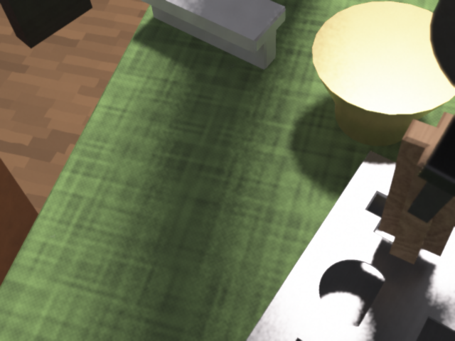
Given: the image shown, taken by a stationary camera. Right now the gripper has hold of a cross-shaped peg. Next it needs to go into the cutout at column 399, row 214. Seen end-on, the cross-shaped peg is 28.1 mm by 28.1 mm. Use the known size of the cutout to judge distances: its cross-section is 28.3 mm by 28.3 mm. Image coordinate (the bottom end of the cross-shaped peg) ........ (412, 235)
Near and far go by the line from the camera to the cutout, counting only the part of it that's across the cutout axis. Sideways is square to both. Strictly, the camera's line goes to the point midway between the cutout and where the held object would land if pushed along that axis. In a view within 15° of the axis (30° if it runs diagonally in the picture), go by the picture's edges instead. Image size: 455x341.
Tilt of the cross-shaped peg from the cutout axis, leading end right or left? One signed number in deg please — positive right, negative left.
3
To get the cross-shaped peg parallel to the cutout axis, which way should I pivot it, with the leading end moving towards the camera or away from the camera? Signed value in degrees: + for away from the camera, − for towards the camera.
3
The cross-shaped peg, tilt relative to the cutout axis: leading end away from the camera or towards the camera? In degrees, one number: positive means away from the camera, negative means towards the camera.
-3
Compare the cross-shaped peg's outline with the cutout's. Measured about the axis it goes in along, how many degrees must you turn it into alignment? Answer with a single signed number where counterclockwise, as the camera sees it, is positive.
-3 degrees
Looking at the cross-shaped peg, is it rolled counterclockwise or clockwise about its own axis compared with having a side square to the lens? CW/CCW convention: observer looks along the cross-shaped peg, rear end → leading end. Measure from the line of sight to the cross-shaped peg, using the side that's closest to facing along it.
Clockwise
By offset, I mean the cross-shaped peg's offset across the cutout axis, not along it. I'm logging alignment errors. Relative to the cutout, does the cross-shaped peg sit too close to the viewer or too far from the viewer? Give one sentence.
It sits too close to the viewer.
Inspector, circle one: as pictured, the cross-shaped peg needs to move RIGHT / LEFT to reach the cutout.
Left
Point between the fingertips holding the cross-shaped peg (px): (437, 181)
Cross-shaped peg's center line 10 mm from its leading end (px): (417, 223)
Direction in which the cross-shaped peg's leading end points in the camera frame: [0.07, 0.60, 0.80]
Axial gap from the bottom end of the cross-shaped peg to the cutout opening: 0.0118 m
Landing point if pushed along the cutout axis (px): (407, 246)
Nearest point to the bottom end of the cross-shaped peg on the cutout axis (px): (404, 201)
